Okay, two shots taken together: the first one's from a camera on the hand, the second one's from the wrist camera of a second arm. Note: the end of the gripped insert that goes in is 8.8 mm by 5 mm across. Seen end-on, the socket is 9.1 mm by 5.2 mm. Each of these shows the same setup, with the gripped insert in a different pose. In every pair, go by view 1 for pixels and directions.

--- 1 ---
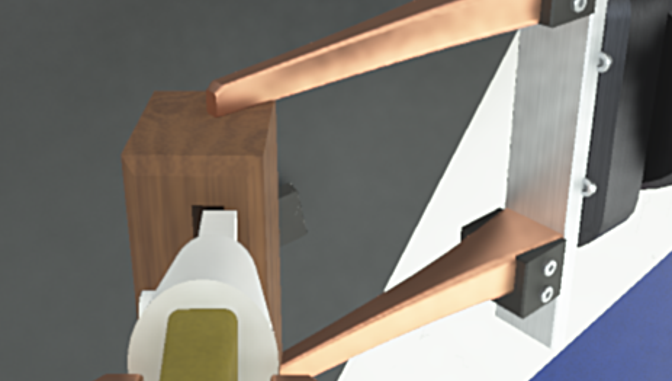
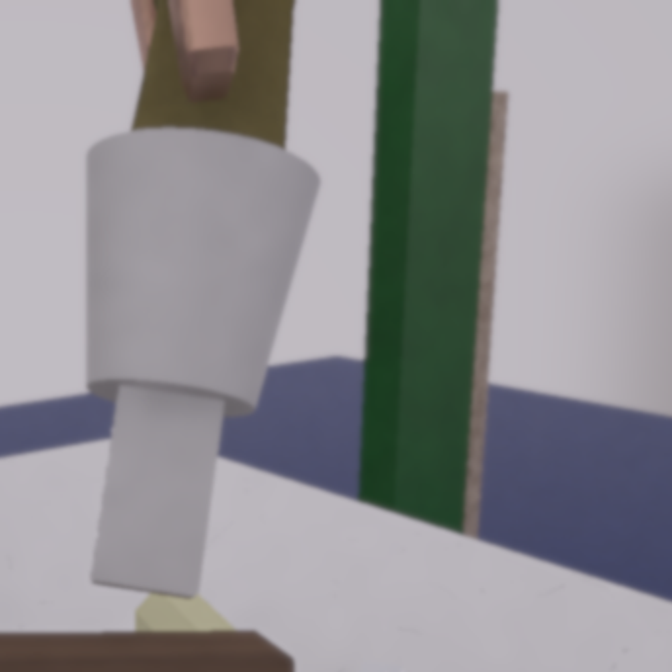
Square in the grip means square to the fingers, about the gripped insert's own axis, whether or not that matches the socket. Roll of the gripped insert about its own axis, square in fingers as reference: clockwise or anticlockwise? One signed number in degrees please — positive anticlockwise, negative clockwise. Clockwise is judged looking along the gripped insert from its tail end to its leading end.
0
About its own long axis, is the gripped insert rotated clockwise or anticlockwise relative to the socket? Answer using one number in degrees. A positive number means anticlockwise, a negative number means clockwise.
-1
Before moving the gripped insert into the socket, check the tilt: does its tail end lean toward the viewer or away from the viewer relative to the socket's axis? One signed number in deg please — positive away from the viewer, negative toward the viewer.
-10
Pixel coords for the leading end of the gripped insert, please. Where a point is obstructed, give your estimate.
(220, 236)
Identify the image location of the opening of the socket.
(209, 230)
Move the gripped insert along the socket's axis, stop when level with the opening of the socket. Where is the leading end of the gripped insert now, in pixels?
(223, 224)

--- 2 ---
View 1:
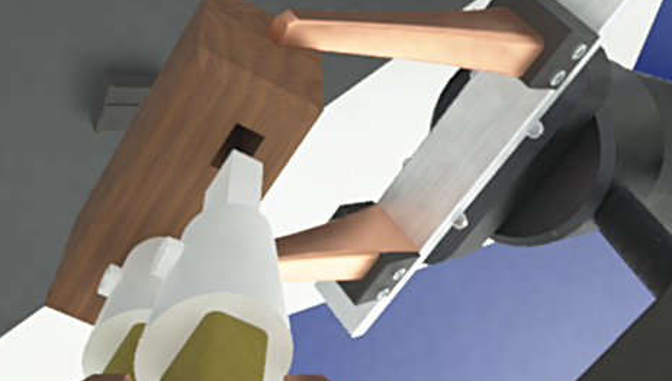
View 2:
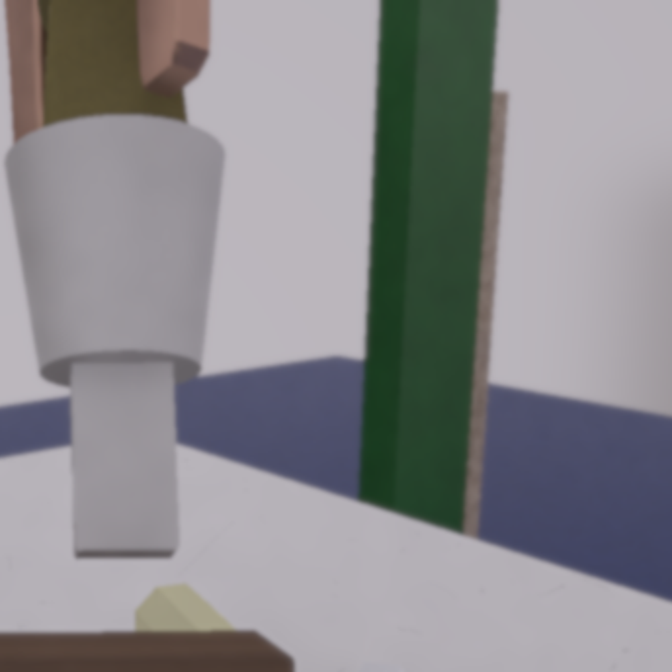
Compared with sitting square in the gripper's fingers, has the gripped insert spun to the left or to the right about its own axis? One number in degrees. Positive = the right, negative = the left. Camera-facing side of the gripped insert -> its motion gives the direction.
+30
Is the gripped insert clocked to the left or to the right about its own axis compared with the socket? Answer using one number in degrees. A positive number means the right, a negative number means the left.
0
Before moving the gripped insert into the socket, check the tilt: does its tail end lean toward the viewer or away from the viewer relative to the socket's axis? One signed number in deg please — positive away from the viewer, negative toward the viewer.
0
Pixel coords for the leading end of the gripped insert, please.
(234, 176)
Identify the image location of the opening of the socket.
(237, 151)
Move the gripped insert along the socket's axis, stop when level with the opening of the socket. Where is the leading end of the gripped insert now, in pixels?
(237, 151)

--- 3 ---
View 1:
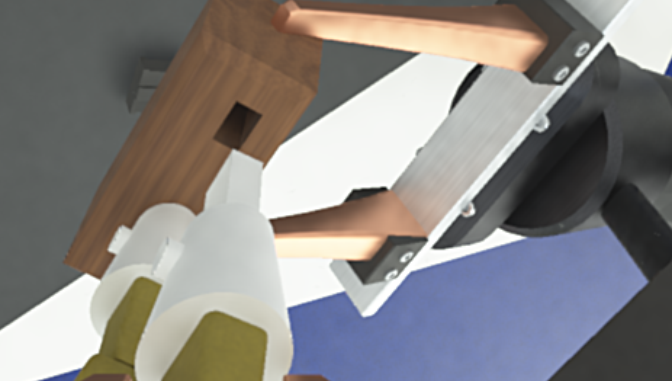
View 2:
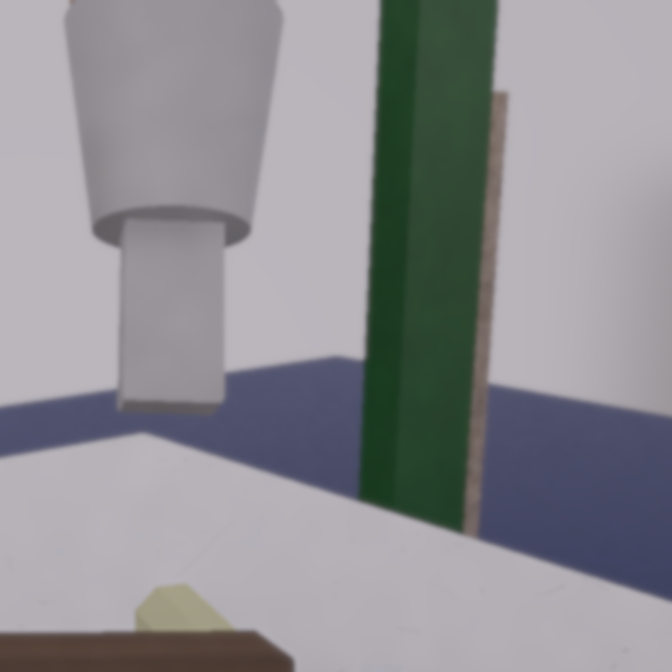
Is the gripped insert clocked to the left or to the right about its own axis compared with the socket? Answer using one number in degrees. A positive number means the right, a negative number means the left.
-1
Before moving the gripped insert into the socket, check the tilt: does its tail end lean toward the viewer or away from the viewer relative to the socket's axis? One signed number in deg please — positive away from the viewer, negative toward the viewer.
-1
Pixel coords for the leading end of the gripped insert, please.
(234, 176)
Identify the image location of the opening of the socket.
(237, 127)
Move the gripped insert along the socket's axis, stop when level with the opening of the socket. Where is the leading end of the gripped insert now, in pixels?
(250, 109)
